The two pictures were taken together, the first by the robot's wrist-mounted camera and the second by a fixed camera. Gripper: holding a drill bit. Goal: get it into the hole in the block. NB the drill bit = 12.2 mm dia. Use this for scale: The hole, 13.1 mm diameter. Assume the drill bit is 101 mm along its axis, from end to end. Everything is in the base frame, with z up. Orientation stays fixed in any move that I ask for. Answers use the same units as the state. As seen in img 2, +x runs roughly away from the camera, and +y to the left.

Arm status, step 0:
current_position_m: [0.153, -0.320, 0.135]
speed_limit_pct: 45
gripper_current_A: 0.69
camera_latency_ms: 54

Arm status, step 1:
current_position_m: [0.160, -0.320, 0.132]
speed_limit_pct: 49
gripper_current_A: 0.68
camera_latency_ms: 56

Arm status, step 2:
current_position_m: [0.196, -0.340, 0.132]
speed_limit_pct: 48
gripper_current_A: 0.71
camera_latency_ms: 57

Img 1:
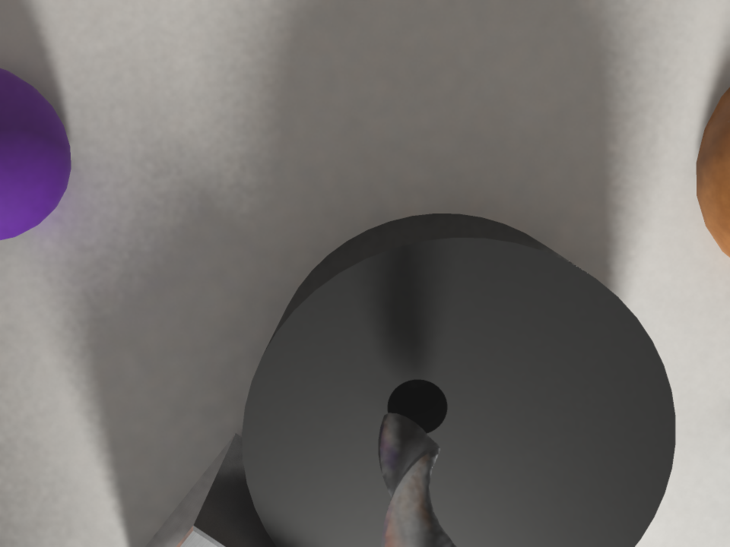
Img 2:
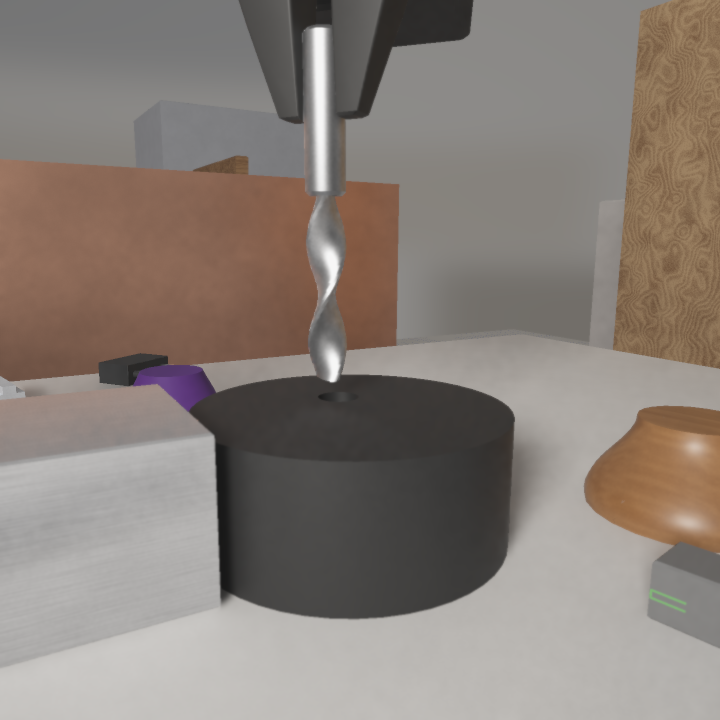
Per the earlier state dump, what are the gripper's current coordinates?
[0.196, -0.340, 0.132]
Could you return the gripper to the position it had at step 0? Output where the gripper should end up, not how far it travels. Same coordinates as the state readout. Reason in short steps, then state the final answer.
Now at [0.196, -0.340, 0.132]
Move by [-0.043, 0.020, 0.003]
x: 0.196 - 0.043 = 0.153
y: -0.340 + 0.020 = -0.320
z: 0.132 + 0.003 = 0.135
Answer: [0.153, -0.320, 0.135]
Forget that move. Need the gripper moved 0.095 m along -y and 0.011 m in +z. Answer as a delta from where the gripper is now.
[0.000, -0.095, 0.011]
